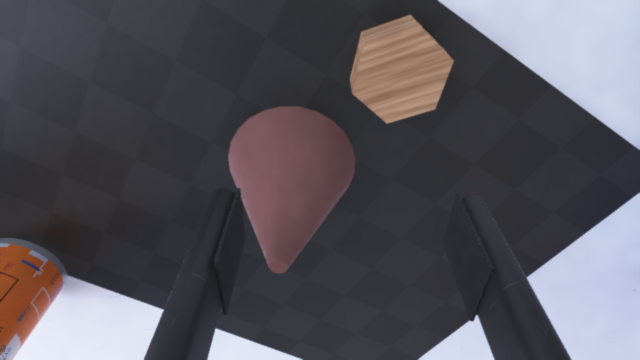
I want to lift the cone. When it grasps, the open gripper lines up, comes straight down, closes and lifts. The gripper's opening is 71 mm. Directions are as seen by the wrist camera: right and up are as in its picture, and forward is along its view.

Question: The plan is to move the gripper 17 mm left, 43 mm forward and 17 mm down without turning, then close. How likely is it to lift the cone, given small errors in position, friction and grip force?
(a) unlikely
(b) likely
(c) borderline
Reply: b

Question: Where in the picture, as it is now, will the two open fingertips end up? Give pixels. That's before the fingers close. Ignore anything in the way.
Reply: (224, 244) and (380, 248)

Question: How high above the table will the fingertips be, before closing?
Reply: 52 mm

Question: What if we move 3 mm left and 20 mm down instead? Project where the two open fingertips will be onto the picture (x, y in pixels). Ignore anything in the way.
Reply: (235, 272) and (441, 278)

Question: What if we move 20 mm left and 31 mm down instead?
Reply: (185, 304) and (391, 310)

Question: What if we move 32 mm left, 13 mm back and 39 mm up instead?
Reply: (133, 94) and (360, 100)
